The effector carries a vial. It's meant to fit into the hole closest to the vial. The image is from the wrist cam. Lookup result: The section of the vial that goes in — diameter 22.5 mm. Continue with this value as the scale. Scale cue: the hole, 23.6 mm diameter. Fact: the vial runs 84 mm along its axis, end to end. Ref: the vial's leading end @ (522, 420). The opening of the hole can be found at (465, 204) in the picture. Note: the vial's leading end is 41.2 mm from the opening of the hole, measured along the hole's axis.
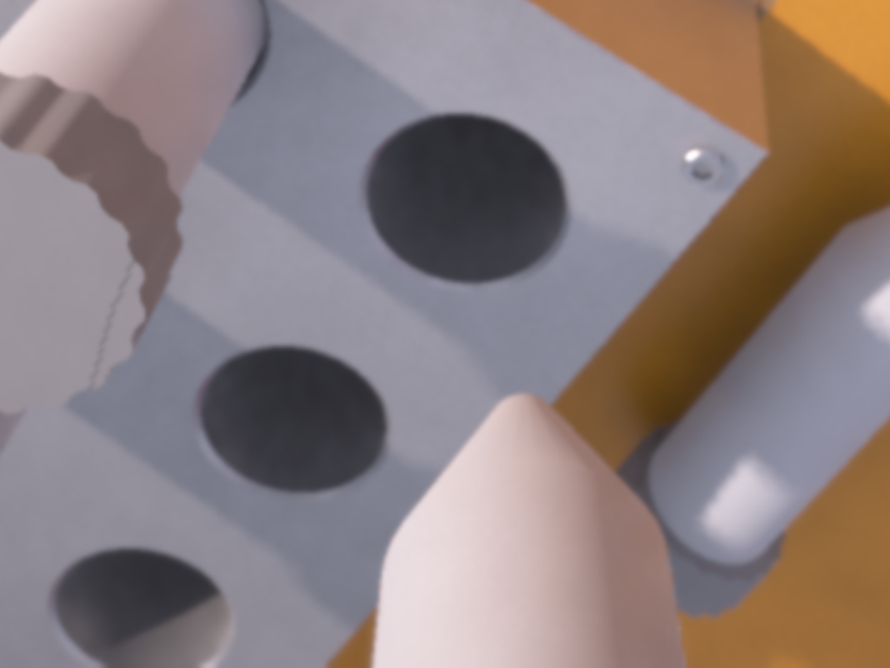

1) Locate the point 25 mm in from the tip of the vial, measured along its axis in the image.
(528, 625)
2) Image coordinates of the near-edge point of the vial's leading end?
(528, 394)
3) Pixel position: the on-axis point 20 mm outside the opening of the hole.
(439, 311)
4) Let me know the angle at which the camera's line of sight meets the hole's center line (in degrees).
34.5°
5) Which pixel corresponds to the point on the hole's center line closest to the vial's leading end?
(403, 456)
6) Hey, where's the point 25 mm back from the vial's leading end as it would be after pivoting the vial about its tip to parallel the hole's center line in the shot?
(489, 648)
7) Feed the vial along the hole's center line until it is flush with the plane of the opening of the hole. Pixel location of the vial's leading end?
(559, 174)
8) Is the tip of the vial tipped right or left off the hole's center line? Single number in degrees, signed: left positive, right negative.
5.9
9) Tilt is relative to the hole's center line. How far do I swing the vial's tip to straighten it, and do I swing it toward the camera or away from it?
6.0°, toward the camera
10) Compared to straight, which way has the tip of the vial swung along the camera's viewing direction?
Away from the camera
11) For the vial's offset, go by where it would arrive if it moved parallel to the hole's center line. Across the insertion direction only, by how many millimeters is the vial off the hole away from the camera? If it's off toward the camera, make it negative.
-6.5 mm
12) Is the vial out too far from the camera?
No
